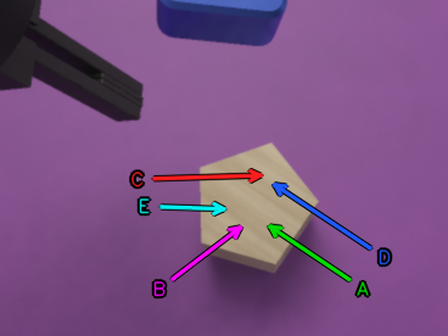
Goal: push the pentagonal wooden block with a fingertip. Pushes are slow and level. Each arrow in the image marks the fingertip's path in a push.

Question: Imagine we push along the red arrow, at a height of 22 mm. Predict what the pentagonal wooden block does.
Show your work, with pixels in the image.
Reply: The push goes from [154, 178] to [260, 175].
In the image, it goes mostly right.
The center of mass is at [253, 211].
The push's line passes above the center of mass.
Pushing right, above the center of mass, turns it clockwise.
Answer: It slides, and turns clockwise by about 40° (seen from above).
